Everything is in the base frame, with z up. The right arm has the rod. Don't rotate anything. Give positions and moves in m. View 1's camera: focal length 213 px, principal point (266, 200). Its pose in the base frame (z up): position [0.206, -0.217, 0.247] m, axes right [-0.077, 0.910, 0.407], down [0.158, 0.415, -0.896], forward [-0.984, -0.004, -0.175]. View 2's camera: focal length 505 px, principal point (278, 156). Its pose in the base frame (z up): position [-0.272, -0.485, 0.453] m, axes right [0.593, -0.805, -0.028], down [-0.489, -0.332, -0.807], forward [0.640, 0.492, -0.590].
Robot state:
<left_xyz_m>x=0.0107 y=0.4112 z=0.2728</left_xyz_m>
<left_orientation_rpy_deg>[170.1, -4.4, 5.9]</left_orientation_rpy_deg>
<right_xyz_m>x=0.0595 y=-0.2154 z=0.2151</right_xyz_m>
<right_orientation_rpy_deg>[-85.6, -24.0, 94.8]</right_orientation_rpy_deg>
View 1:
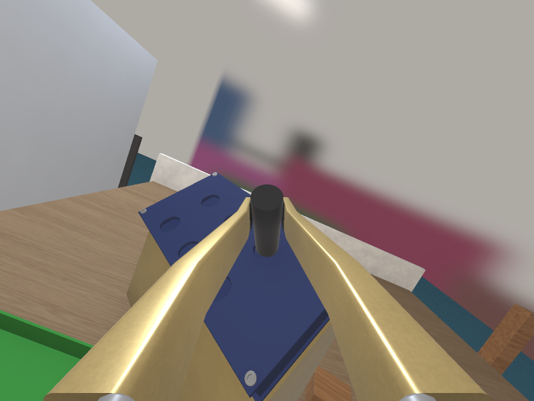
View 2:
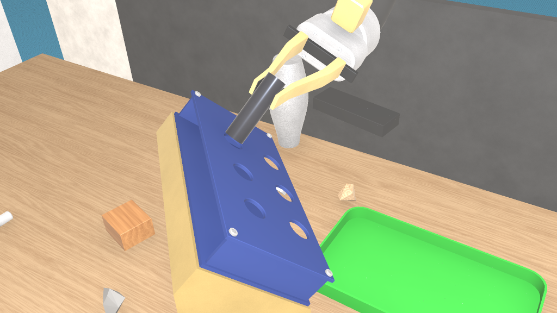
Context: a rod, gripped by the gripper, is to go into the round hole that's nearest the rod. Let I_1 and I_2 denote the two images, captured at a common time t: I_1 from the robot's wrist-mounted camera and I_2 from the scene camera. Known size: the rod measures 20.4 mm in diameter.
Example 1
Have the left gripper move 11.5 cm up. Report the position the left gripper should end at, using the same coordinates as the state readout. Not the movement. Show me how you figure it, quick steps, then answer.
Now at x=0.0107 y=0.4112 z=0.2728
Move by x=0.0000 y=0.0000 z=0.1150
x: 0.0107 + 0.0000 = 0.0107
y: 0.4112 + 0.0000 = 0.4112
z: 0.2728 + 0.1150 = 0.3878
=> x=0.0107 y=0.4112 z=0.3878
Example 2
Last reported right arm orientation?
[-85.6, -24.0, 94.8]
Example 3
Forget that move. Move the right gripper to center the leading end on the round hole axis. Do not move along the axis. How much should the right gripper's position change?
x=0.0008 y=-0.0012 z=-0.0012
